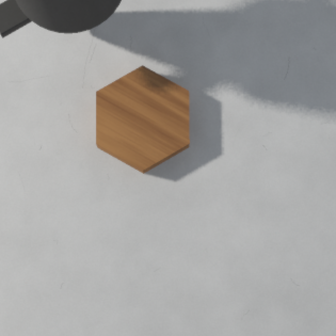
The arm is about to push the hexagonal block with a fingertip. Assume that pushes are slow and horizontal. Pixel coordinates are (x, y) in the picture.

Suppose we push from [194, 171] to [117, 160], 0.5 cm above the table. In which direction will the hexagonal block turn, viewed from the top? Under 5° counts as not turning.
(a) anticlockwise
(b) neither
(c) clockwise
c
